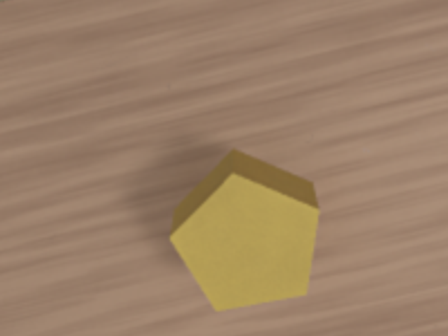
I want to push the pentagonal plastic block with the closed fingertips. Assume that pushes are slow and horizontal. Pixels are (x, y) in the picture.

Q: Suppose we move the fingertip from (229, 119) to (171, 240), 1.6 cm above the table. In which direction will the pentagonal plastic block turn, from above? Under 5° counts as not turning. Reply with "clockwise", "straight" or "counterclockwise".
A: counterclockwise
